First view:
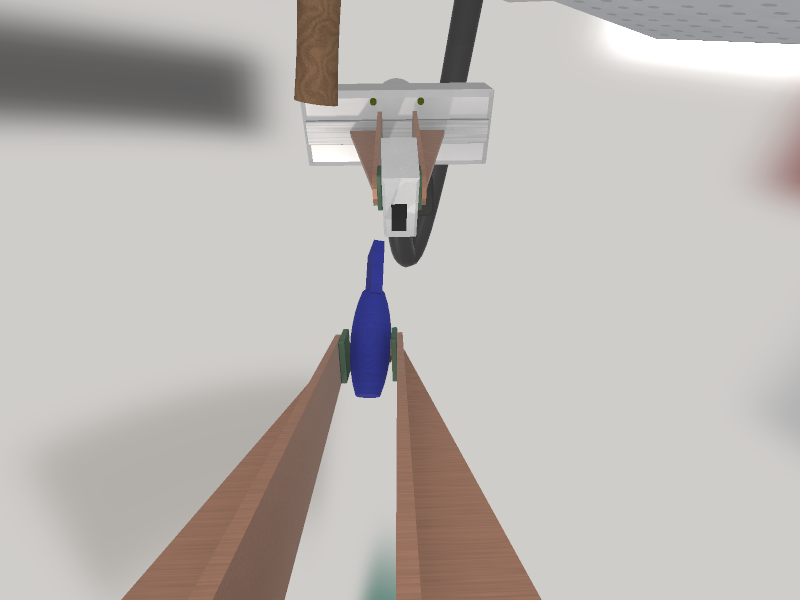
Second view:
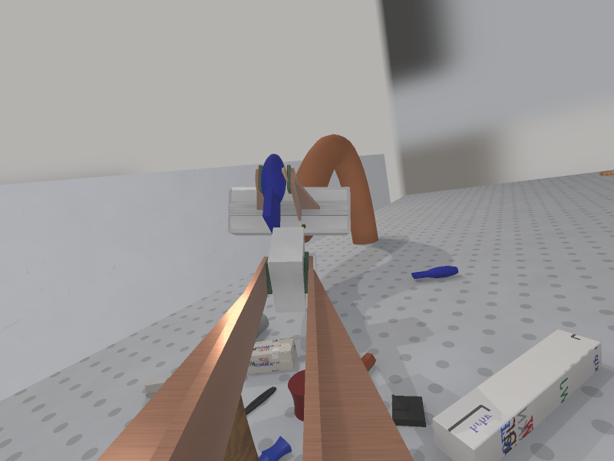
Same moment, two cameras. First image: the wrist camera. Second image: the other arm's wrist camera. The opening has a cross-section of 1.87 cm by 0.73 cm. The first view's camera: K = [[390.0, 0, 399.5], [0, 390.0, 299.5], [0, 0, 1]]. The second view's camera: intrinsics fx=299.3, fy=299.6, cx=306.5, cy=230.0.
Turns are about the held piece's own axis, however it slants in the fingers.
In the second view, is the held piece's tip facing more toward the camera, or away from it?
Toward

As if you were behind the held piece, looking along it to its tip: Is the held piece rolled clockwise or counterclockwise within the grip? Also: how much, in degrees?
Clockwise, 15.2°
